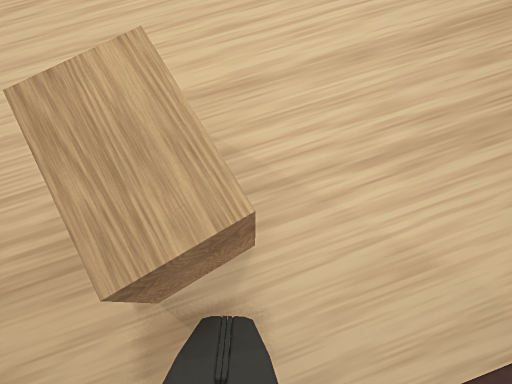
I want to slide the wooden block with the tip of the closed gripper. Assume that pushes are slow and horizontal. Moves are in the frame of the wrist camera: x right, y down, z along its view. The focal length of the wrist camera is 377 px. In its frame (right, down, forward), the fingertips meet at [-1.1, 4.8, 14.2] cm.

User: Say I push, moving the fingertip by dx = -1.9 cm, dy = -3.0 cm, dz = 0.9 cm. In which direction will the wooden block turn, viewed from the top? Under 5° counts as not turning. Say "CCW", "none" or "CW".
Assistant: none

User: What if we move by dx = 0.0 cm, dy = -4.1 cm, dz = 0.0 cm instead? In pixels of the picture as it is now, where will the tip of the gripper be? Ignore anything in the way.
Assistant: [227, 210]
